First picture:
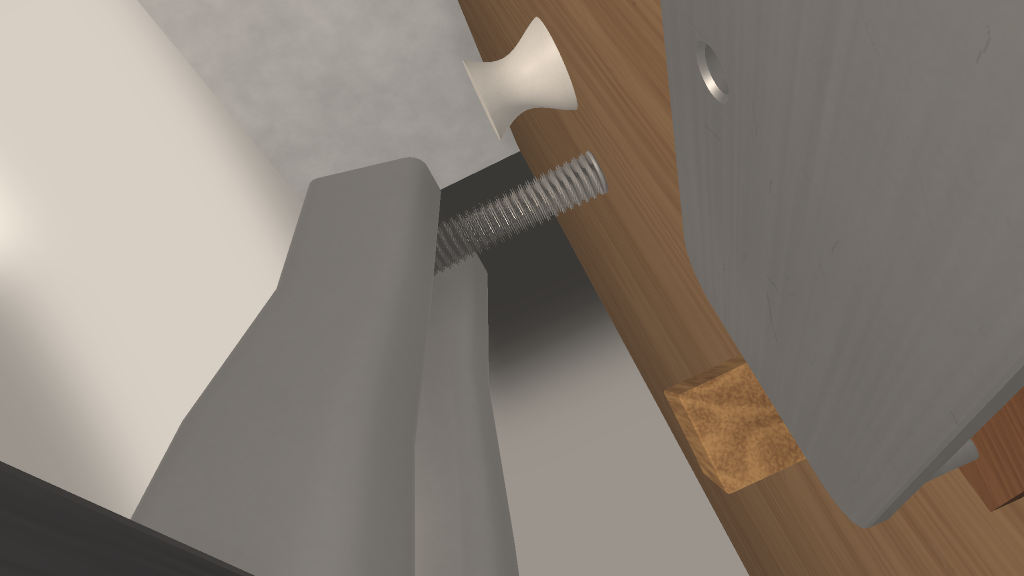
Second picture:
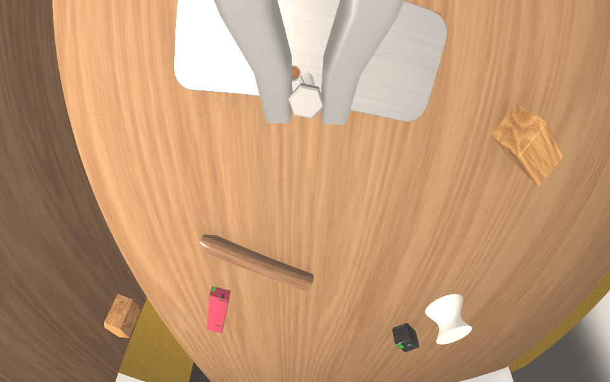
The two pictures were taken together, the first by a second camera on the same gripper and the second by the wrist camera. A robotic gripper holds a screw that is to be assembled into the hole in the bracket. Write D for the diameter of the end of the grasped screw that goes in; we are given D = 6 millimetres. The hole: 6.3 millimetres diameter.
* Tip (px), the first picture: [598, 171]
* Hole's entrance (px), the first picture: [711, 72]
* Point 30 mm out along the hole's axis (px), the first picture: [481, 184]
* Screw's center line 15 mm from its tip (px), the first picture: [490, 223]
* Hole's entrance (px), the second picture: [293, 73]
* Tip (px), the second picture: [306, 79]
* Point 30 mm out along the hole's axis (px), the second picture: [288, 86]
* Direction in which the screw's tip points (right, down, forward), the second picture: [0.01, -0.56, 0.83]
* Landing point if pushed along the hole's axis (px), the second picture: [307, 73]
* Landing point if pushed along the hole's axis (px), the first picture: [716, 114]
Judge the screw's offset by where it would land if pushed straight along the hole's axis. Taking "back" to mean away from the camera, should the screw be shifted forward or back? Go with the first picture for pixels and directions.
forward
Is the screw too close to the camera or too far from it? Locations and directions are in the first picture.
Too far
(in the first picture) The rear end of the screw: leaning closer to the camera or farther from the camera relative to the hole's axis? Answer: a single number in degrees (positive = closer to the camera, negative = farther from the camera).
0
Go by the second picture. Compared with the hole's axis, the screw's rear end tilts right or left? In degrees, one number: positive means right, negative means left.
0
